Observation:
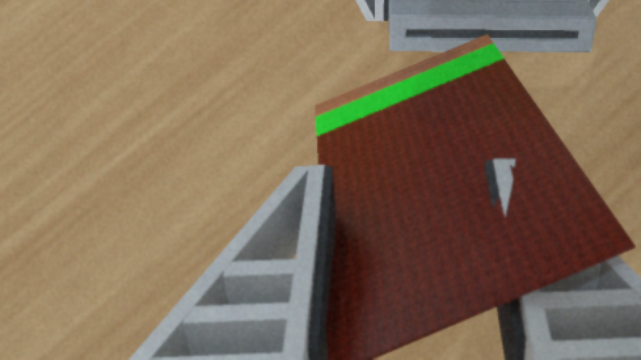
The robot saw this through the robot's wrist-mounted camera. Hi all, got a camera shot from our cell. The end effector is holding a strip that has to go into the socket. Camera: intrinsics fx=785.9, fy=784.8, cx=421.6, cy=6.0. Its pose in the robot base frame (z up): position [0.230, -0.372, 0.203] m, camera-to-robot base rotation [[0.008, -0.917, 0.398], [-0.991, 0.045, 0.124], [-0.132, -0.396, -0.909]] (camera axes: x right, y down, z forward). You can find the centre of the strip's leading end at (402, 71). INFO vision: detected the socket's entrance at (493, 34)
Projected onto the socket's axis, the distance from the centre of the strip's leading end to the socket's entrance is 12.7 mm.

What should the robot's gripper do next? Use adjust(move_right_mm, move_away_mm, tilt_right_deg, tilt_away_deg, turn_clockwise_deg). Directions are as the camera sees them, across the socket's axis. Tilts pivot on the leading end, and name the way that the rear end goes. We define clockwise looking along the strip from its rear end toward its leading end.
adjust(14.7, 3.6, -7, 10, 22)
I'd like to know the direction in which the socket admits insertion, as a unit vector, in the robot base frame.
[0.78, 0.14, -0.62]
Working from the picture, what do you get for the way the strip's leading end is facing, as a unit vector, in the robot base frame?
[0.64, 0.25, -0.73]
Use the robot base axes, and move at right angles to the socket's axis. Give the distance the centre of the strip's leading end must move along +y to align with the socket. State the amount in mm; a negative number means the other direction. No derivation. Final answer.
-14.8
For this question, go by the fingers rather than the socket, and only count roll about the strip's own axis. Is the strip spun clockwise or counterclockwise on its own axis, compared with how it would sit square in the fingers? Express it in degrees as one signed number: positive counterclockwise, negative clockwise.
20
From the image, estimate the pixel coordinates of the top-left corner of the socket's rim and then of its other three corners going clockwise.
(406, 30), (579, 31), (578, 39), (405, 38)
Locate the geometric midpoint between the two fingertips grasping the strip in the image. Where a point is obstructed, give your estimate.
(409, 191)
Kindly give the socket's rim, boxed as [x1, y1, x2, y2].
[405, 30, 579, 39]
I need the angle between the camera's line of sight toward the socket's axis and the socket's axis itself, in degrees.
31
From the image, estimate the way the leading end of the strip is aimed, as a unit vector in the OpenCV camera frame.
[-0.15, -0.29, 0.95]
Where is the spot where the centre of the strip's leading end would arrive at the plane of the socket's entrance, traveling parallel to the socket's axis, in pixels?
(400, 29)
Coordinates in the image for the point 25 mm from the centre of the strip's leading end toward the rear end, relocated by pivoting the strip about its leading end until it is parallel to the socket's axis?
(407, 183)
